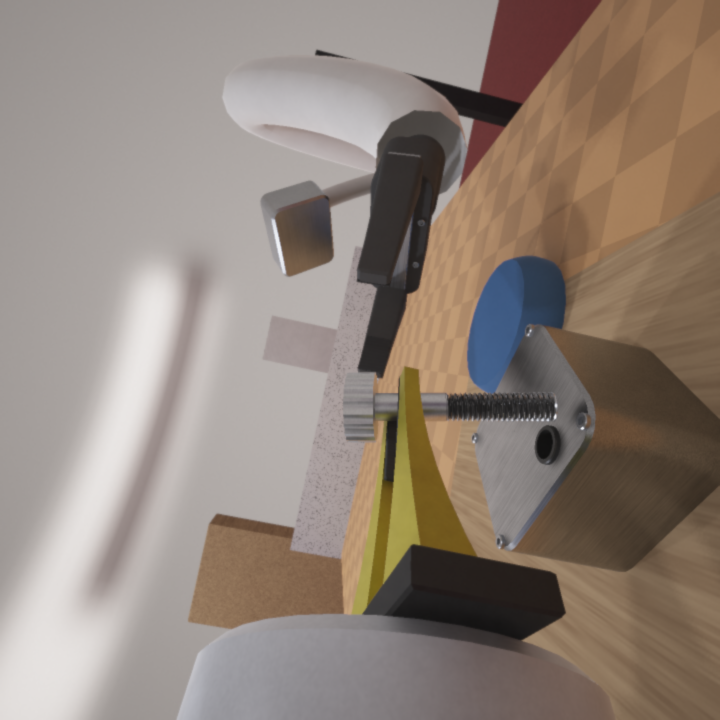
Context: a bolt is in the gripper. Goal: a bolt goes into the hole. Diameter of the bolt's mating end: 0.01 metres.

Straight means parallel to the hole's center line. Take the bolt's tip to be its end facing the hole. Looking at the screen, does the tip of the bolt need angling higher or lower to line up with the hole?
Lower

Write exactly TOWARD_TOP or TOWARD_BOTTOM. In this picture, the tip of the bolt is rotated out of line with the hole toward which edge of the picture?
TOWARD_TOP

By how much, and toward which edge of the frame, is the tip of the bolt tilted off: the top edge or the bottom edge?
12° toward the top edge

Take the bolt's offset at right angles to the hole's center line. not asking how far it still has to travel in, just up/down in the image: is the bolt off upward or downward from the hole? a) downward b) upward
b

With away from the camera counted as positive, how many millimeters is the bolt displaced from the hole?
-8 mm

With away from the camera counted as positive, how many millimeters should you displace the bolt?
8 mm

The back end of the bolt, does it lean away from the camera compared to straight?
Yes

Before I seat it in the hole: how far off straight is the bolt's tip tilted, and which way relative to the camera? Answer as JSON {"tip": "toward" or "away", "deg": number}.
{"tip": "toward", "deg": 12}
